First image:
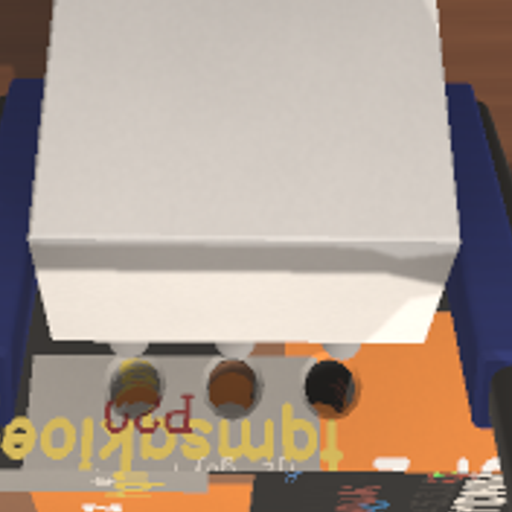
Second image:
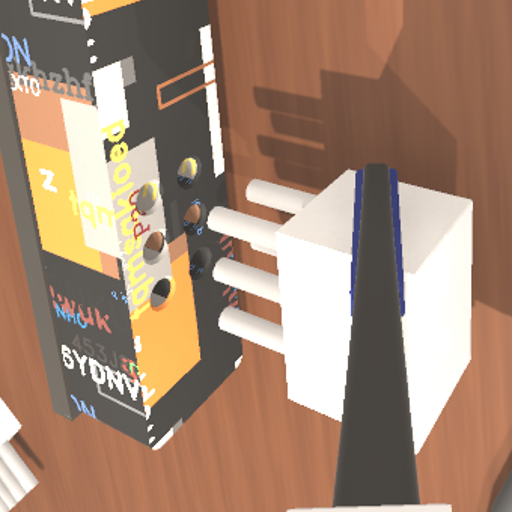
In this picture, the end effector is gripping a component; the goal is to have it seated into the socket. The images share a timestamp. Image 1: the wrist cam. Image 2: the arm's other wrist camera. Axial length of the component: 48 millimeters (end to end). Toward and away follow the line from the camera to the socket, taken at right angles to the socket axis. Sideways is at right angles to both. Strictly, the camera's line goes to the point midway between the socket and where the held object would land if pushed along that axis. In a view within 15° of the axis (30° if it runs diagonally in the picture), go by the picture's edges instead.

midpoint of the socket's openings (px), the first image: (233, 332)
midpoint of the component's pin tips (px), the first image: (235, 281)
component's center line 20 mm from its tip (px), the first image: (239, 215)
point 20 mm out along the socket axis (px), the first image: (236, 275)
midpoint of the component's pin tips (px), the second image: (239, 253)
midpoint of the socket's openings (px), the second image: (176, 232)
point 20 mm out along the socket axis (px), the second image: (247, 256)
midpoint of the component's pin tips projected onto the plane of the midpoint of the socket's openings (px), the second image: (176, 232)
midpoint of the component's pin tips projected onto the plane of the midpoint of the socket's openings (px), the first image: (233, 330)

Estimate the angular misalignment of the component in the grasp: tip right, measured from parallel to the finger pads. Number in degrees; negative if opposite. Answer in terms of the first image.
0

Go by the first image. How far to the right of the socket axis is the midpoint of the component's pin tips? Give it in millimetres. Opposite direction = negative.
0.0
